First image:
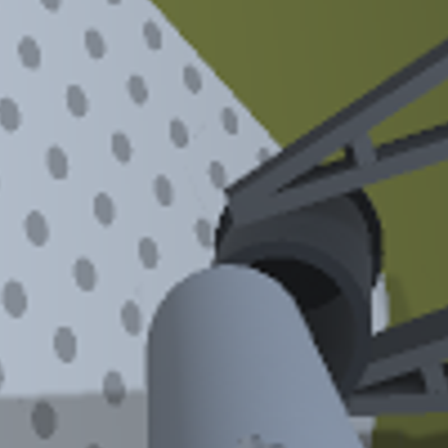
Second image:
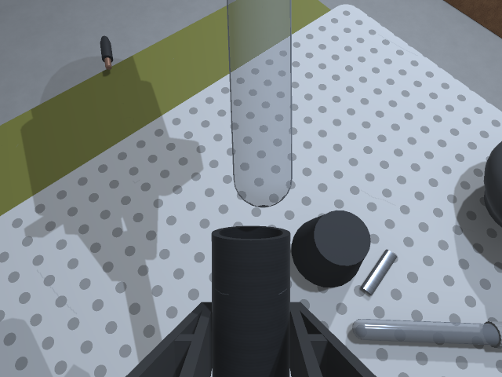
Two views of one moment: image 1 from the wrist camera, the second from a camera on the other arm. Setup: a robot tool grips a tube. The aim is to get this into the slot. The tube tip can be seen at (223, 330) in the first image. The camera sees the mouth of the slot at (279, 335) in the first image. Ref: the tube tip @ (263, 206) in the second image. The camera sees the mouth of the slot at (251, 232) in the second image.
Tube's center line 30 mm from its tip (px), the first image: (243, 420)
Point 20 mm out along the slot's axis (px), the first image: (266, 392)
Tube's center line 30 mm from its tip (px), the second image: (260, 58)
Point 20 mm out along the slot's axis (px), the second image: (251, 132)
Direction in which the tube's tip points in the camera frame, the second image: [0.03, 0.99, 0.16]
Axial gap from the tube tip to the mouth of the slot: 4.9 mm
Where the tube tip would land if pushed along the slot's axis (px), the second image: (263, 229)
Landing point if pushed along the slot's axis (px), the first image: (227, 318)
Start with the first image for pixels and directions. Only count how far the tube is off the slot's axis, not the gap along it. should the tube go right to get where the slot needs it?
yes
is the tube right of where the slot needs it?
no
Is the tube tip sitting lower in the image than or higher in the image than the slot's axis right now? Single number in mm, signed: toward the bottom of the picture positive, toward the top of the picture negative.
-1.4
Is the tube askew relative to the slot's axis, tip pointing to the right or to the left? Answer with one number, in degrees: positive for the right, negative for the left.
-7
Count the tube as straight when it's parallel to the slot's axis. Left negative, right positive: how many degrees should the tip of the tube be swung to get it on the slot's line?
7°
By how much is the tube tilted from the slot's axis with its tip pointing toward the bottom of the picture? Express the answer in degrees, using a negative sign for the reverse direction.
1
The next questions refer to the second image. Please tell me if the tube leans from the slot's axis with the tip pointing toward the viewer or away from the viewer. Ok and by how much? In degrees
Away, 7°
